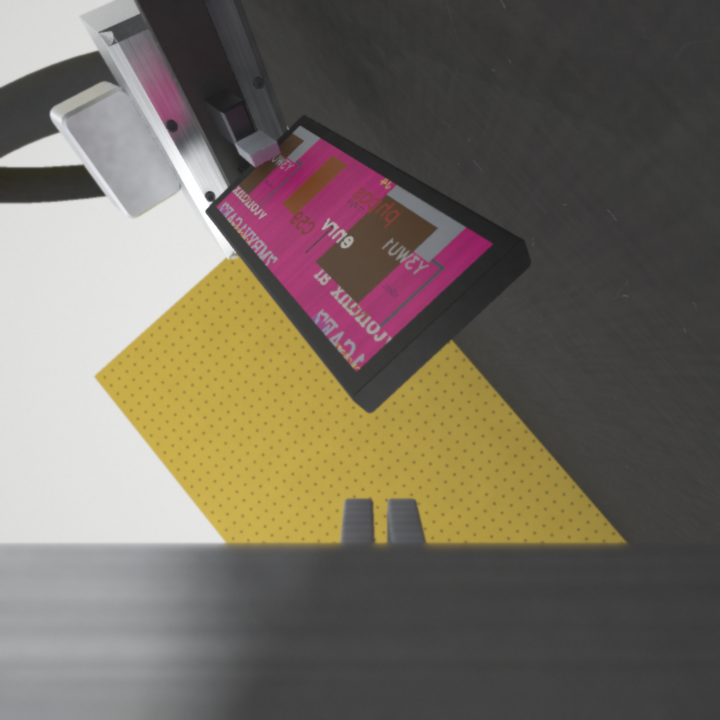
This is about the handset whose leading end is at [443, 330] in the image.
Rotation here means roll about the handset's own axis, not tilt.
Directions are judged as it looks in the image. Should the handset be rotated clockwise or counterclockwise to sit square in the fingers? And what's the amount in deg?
Clockwise, 15.8°
